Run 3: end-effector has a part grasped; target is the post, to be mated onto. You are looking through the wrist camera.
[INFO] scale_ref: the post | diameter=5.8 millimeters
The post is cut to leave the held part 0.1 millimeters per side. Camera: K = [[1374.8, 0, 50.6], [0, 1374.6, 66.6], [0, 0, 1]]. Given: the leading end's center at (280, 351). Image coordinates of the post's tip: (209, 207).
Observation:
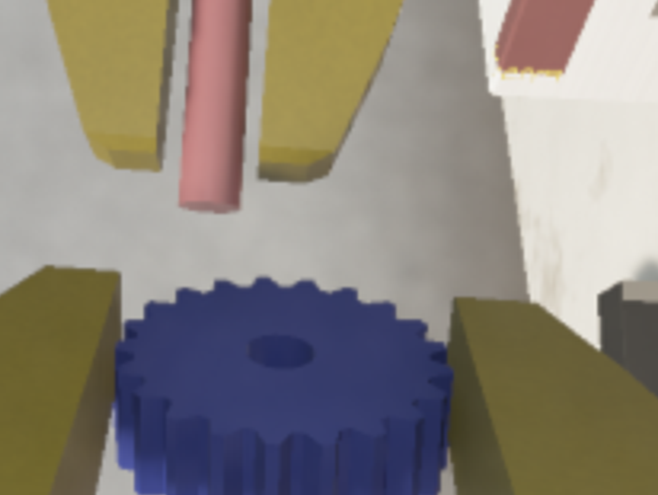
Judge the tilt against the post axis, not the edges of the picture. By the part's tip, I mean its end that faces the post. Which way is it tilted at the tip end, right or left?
left
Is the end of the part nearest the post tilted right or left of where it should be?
left
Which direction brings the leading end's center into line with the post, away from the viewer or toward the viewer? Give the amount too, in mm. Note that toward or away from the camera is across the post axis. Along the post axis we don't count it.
away, 2.2 mm
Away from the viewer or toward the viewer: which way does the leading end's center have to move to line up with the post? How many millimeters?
away, 2.2 mm
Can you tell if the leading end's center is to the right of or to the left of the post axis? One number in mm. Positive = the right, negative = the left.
7.0
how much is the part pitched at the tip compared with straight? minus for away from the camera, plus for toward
+34°
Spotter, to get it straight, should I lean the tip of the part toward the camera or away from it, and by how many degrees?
Away from the camera, 34°
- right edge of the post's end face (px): (240, 209)
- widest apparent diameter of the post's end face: 63 px
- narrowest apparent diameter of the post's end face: 11 px
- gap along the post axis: 12.7 mm
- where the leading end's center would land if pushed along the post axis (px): (286, 208)
